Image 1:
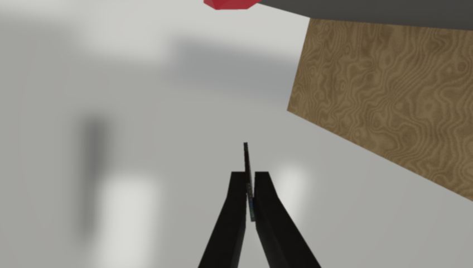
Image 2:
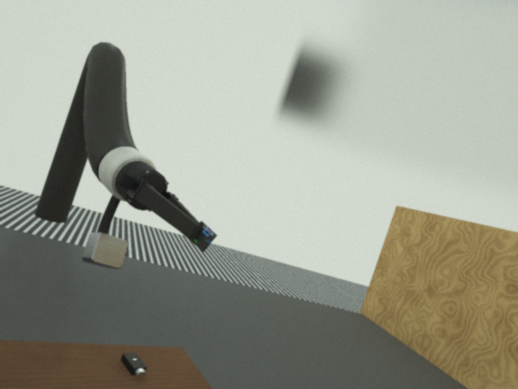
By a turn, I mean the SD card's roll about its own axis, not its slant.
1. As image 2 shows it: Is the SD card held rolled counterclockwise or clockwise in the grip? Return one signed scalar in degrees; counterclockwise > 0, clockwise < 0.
-8

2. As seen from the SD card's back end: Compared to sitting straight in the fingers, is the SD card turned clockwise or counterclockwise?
counterclockwise

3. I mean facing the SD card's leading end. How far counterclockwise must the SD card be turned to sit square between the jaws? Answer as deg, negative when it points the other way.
8

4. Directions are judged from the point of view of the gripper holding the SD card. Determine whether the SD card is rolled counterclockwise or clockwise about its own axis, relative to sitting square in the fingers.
counterclockwise
